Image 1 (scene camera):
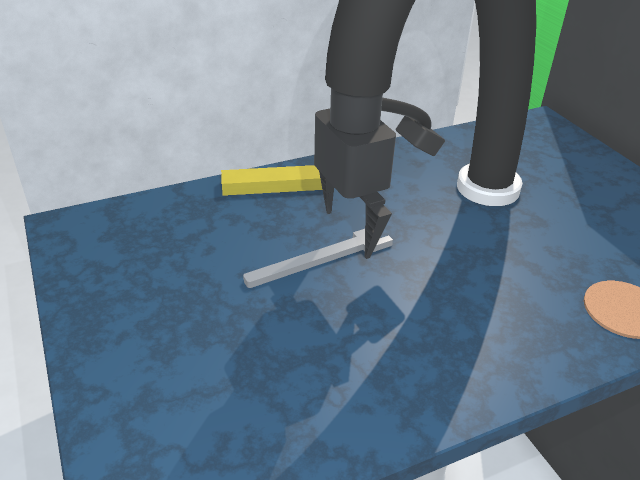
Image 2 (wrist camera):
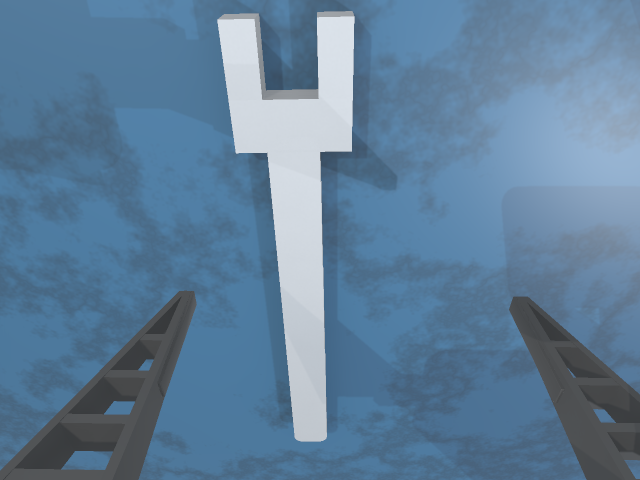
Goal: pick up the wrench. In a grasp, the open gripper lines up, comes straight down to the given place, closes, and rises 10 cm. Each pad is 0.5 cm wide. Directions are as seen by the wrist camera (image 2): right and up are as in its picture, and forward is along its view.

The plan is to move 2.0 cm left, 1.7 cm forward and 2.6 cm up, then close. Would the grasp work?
No.
